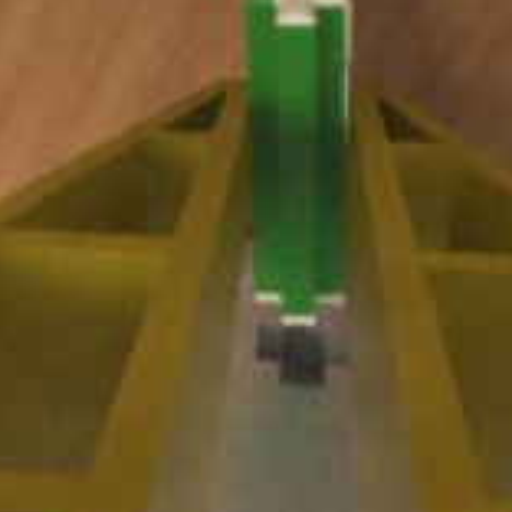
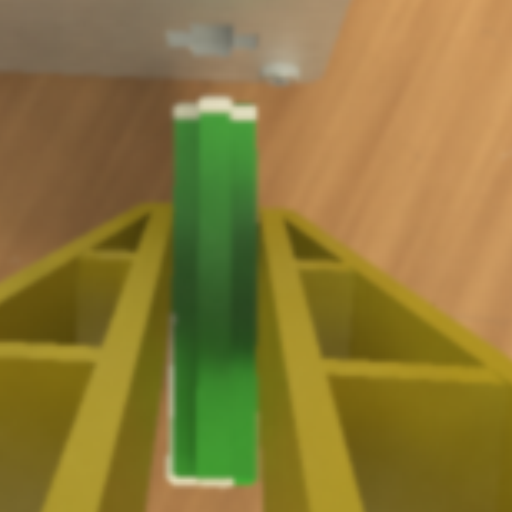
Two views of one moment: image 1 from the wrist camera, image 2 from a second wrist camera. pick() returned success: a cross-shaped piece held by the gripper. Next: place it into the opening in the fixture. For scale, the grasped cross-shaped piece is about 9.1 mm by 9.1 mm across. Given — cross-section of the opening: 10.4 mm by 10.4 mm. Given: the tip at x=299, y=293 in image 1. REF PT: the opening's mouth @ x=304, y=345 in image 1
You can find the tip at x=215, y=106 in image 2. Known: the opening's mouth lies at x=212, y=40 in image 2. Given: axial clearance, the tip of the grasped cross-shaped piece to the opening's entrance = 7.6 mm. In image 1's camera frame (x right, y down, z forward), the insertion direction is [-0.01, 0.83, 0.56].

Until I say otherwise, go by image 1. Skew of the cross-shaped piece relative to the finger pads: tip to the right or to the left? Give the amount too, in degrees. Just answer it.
2 deg right

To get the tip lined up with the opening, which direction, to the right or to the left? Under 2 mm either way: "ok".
ok

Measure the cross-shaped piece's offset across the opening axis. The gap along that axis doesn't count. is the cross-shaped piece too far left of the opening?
yes

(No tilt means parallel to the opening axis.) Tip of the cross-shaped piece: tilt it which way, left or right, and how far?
2° to the left
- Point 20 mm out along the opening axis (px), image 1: x=310, y=217
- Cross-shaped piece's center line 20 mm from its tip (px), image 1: x=299, y=157
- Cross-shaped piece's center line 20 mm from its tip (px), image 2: x=214, y=284
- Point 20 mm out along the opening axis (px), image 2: x=204, y=212
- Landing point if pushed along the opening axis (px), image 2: x=218, y=43
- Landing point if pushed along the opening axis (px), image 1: x=297, y=339
